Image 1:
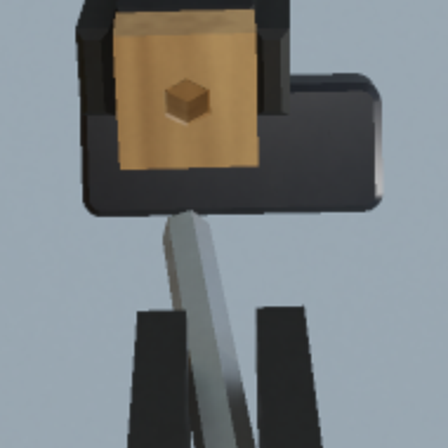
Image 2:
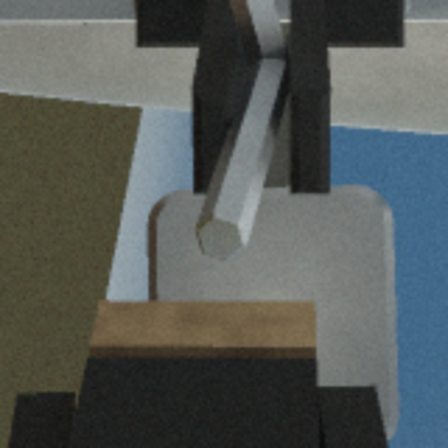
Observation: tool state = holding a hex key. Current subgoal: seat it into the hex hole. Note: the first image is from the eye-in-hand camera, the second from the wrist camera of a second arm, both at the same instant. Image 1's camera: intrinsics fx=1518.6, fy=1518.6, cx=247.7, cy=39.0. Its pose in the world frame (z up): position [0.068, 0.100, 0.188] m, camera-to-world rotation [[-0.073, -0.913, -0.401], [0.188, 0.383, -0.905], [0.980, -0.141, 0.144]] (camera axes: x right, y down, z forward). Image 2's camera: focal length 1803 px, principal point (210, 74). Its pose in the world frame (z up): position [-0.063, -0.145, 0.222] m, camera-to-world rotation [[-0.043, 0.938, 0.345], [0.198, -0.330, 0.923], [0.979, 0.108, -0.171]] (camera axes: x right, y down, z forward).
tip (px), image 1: (185, 229)
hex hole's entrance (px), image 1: (186, 102)
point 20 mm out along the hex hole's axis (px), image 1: (185, 199)
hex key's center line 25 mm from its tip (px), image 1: (217, 408)
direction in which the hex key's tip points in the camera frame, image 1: [-0.13, -0.41, 0.90]
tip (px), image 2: (220, 238)
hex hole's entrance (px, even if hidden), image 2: (208, 400)
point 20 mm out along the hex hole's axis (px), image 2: (219, 269)
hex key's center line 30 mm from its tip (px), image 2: (263, 98)
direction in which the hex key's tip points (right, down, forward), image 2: [-0.14, 0.36, -0.92]
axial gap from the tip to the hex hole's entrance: 23 mm
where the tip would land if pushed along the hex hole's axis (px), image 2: (208, 384)
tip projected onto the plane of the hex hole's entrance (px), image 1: (186, 113)

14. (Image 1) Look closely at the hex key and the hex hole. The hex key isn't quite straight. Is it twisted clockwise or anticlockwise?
clockwise

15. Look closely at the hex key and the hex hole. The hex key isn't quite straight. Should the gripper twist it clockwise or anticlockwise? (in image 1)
anticlockwise

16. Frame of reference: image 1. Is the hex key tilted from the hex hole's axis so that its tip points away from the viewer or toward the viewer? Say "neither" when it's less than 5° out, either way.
neither

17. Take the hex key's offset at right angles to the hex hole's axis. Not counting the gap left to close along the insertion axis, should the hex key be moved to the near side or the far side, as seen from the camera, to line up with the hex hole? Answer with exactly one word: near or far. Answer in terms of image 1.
near

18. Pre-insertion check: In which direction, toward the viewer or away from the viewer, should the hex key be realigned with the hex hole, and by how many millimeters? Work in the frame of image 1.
Toward the viewer, 1 mm

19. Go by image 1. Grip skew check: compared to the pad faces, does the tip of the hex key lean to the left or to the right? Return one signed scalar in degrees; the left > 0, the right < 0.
6

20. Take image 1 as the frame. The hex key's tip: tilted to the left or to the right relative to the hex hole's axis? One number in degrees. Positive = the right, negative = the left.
-6

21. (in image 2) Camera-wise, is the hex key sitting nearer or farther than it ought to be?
nearer

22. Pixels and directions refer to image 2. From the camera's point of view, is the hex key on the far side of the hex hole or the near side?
The near side

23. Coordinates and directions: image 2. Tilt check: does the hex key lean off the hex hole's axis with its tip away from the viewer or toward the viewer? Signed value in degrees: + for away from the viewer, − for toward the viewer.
2

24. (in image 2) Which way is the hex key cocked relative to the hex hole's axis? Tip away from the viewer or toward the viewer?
away
